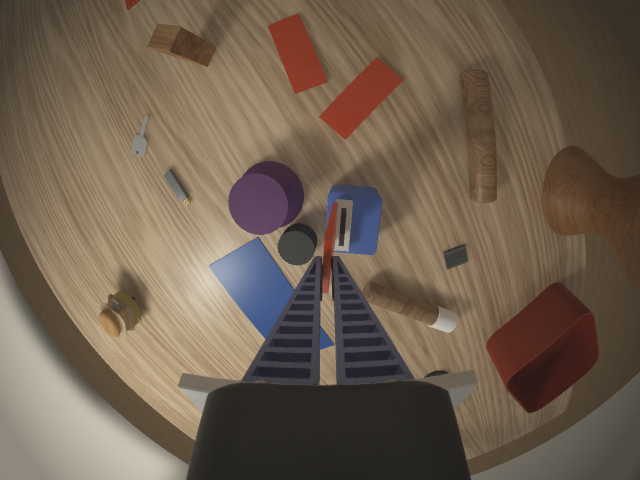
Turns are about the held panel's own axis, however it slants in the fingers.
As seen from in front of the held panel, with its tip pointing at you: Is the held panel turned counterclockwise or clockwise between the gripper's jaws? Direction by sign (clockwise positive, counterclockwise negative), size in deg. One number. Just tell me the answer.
-4
